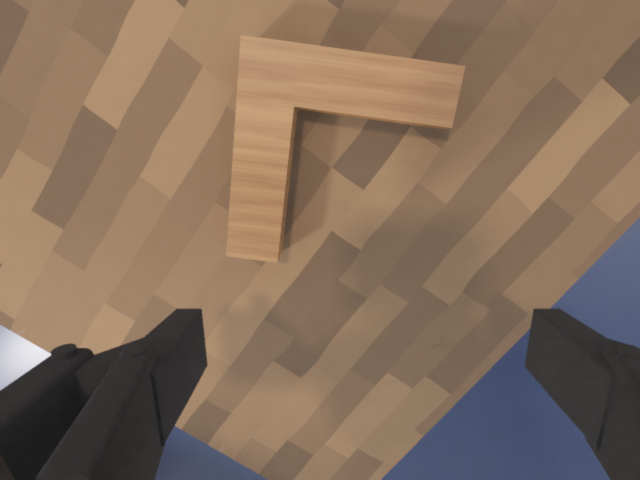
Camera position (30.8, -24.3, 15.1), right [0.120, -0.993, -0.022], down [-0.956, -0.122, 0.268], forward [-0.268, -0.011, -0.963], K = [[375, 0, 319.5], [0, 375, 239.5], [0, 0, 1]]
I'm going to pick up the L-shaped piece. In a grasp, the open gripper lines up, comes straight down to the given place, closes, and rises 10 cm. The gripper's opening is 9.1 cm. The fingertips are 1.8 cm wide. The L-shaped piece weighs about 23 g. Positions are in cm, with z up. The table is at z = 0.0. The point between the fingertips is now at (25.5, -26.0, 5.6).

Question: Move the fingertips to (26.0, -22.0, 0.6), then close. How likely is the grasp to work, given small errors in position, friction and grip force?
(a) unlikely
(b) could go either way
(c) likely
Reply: c

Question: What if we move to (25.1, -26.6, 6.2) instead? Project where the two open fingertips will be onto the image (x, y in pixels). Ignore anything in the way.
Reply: (221, 364) and (559, 365)

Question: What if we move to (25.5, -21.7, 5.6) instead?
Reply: (56, 320) and (378, 320)
